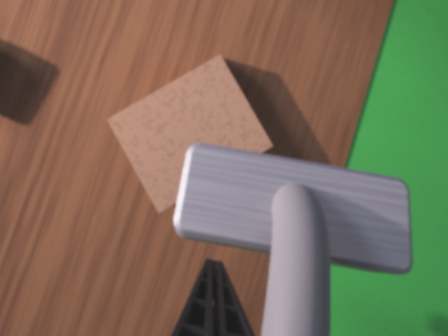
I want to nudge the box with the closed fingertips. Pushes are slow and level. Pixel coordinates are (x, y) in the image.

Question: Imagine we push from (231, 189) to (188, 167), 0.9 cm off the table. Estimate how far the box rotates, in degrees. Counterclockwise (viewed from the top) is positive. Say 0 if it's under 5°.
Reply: -22

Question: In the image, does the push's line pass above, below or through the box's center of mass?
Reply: Below it

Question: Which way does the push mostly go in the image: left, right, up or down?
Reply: left
